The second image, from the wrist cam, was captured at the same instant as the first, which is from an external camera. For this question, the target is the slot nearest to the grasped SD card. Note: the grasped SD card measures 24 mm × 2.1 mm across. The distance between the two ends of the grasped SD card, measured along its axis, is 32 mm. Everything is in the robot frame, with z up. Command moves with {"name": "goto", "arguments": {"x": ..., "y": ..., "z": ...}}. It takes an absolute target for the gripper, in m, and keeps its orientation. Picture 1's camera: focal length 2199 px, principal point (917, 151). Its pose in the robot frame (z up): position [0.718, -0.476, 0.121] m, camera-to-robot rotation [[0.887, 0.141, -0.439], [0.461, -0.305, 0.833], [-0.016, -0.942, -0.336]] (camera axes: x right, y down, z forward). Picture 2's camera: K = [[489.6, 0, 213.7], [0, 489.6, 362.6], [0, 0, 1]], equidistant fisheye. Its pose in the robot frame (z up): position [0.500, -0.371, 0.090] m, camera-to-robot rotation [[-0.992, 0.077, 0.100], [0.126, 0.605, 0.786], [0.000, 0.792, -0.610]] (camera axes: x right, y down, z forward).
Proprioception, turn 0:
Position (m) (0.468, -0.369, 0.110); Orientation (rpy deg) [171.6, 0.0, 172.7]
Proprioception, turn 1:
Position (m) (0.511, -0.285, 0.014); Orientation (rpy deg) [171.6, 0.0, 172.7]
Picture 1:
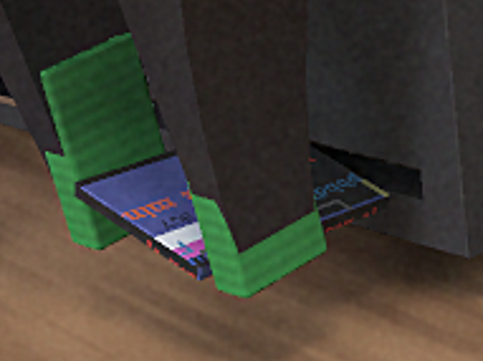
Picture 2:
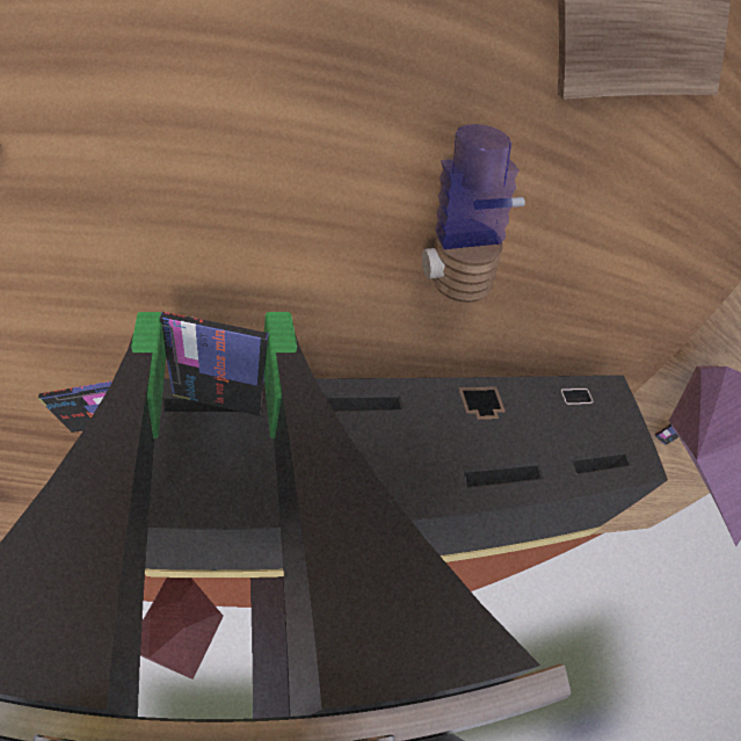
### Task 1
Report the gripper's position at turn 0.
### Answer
(0.468, -0.369, 0.110)

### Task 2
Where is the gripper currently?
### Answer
(0.511, -0.285, 0.014)
